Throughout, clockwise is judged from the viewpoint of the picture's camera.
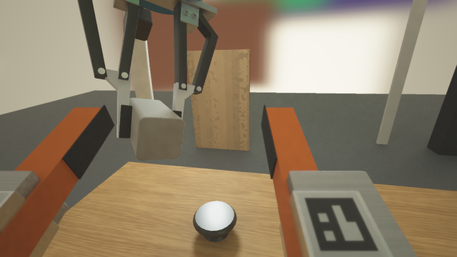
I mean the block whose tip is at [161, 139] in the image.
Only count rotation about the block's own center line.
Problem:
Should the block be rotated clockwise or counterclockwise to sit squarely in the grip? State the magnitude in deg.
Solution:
clockwise, 2°
